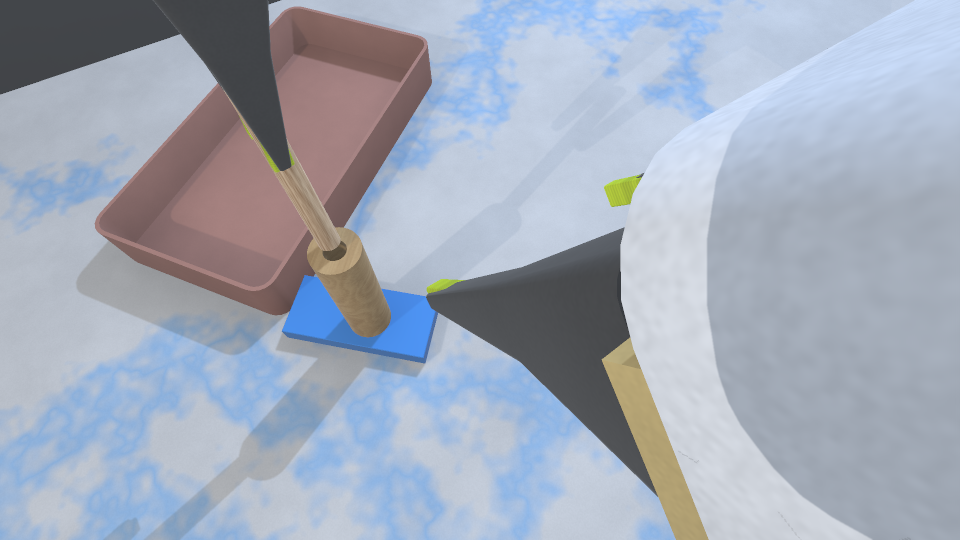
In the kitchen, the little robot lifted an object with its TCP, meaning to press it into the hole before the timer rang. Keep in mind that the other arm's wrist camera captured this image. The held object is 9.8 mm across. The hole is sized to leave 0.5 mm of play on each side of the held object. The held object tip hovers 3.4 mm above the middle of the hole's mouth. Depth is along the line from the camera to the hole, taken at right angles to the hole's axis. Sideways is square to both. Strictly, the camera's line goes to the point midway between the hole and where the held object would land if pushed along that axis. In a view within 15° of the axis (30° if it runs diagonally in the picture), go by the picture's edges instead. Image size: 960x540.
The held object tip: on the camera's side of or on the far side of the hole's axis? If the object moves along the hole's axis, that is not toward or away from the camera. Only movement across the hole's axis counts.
Far side
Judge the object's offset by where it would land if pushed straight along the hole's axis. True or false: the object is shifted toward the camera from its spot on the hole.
False
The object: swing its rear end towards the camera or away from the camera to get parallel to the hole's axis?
Towards
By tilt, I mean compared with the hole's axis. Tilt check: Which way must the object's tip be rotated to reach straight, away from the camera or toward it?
The tip must be rotated 9° away from the camera.
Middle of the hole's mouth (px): [334, 250]
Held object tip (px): [329, 242]
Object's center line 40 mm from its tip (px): [291, 175]
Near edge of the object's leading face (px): [333, 249]
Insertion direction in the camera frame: [0.02, 0.48, 0.88]
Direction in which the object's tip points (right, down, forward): [0.12, 0.58, 0.81]
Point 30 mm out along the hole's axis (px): [313, 211]
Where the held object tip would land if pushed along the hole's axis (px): [331, 246]
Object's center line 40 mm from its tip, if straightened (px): [299, 185]
